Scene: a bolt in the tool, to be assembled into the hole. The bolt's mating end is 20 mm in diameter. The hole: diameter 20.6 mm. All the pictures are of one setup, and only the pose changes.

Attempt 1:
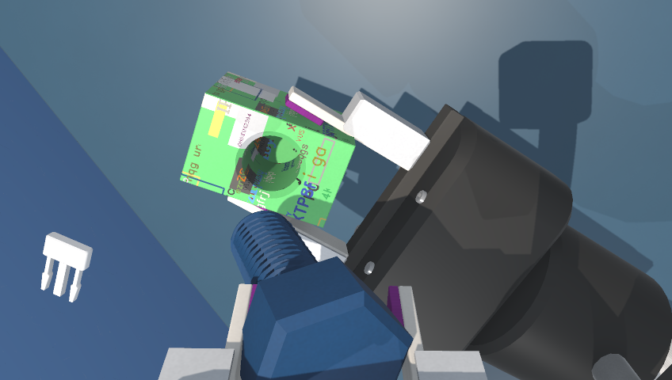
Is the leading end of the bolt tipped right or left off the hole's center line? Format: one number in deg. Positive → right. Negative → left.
-18

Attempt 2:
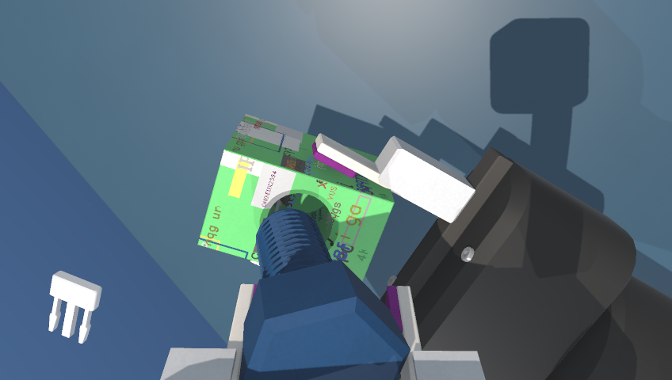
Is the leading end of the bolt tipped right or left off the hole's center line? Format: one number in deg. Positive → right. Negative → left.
-10

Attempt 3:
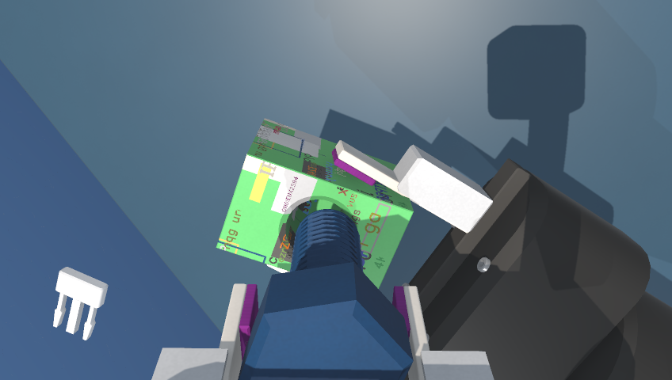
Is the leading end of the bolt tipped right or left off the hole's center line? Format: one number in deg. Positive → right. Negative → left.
0

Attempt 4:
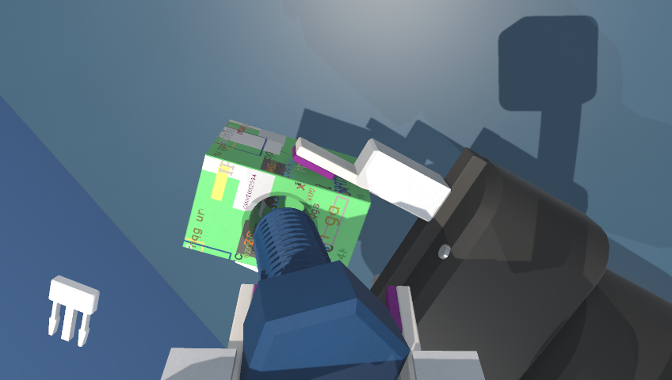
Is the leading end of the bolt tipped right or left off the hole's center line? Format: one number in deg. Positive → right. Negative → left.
-11

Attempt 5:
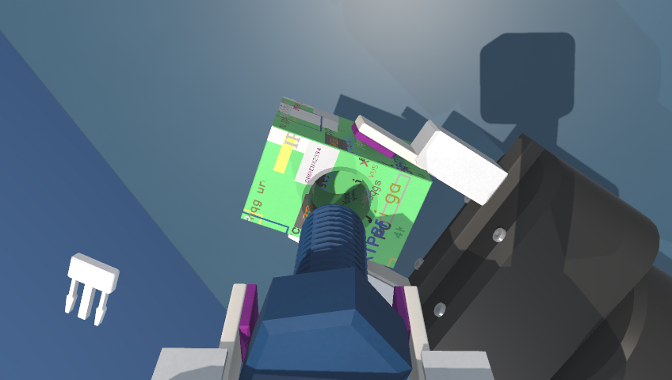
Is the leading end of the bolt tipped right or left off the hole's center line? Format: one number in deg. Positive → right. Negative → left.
2

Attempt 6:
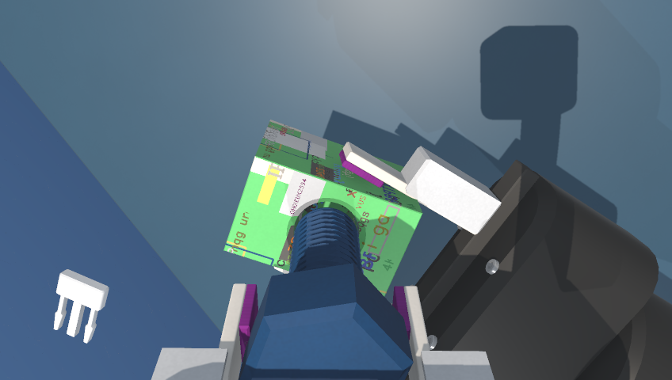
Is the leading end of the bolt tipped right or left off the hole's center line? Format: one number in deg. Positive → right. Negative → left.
0

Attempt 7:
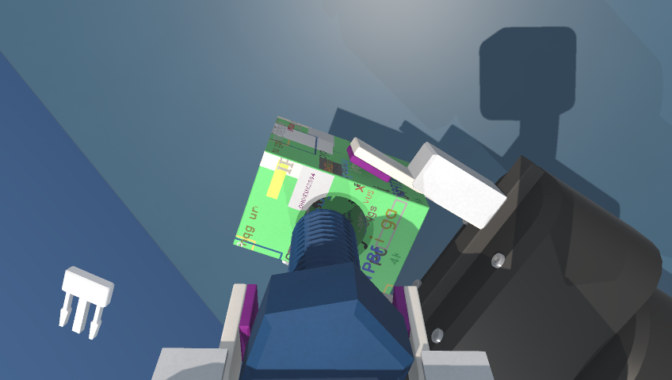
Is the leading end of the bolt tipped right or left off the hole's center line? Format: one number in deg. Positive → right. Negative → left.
-1

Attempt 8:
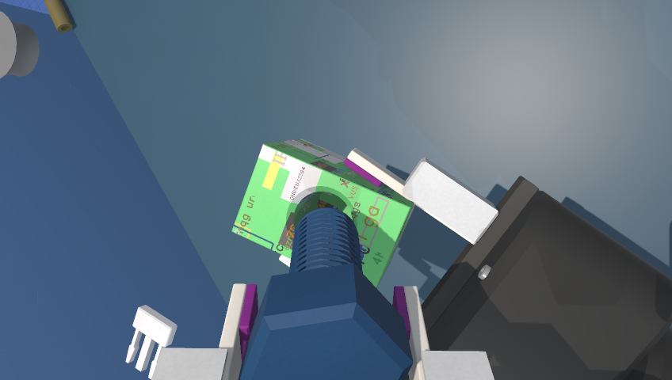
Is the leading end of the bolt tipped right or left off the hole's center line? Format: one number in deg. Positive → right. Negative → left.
-13
